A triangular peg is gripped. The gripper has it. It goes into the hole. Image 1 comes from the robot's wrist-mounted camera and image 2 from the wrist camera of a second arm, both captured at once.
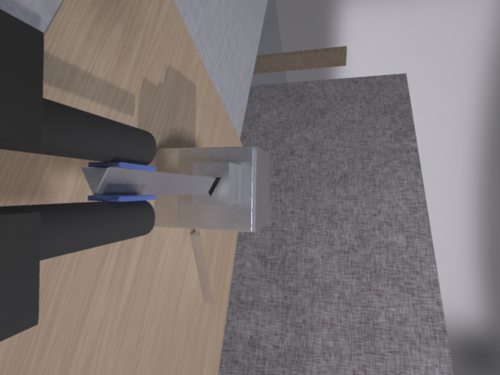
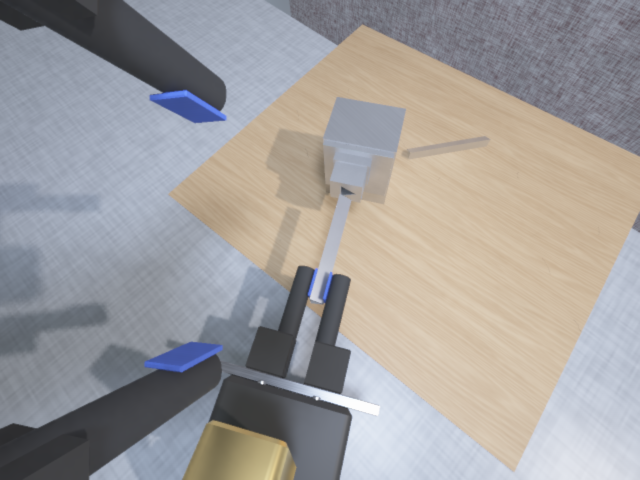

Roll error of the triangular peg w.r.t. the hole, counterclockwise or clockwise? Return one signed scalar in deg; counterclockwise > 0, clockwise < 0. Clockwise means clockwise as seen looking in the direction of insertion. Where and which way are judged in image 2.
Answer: 0
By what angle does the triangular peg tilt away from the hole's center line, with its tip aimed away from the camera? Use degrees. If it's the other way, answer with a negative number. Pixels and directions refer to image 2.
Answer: 0
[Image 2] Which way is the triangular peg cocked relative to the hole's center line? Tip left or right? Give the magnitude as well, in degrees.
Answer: 0 deg
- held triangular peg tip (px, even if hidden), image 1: (207, 183)
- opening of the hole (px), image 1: (210, 183)
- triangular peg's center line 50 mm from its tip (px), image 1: (161, 180)
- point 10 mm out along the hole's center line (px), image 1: (203, 183)
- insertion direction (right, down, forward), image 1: [0.26, 0.01, 0.96]
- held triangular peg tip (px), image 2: (343, 198)
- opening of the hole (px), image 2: (345, 192)
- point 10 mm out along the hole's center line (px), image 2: (342, 202)
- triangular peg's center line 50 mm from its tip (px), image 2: (328, 254)
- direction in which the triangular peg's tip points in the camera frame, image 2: [0.25, -0.88, 0.40]
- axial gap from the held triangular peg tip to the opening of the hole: 6.2 mm
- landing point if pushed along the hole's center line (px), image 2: (345, 191)
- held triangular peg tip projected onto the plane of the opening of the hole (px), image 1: (211, 183)
